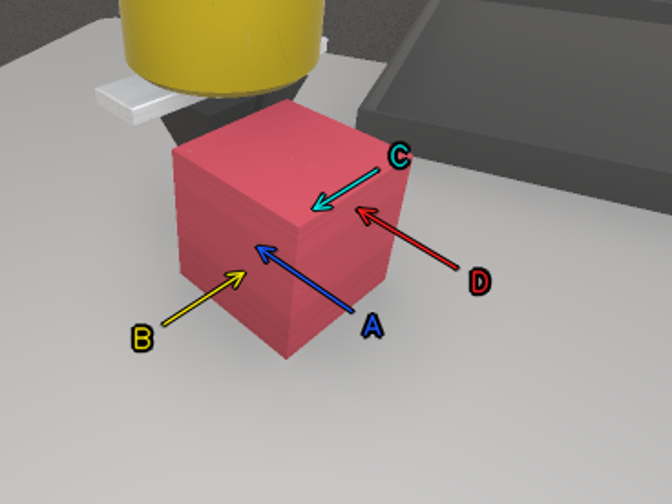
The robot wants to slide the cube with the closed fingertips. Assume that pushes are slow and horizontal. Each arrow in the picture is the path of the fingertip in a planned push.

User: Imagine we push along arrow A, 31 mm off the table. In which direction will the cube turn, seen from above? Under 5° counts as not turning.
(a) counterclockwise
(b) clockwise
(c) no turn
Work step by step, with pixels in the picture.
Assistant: The push goes from (352, 311) to (258, 247).
In the picture, it goes mostly left.
The center of mass is at (286, 219). Projected to the push's height, it's at (288, 200).
The push's line passes below the center of mass.
Pushing left, below the center of mass, turns it clockwise.
Answer: b
